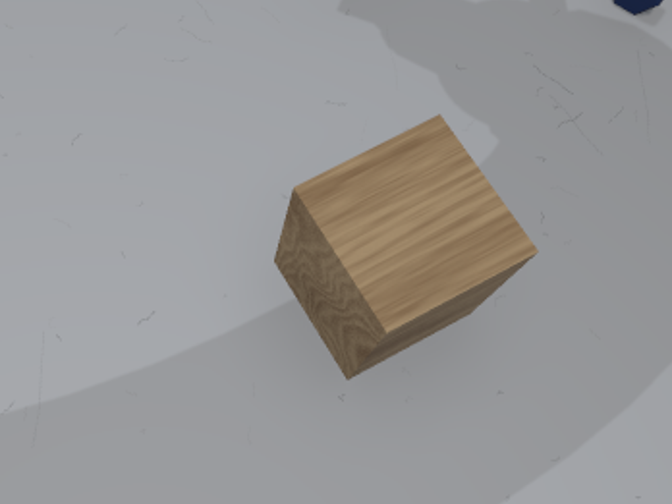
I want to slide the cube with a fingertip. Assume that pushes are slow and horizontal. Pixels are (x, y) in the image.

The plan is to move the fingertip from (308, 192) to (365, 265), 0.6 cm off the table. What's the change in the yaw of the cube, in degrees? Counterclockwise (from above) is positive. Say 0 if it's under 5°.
0
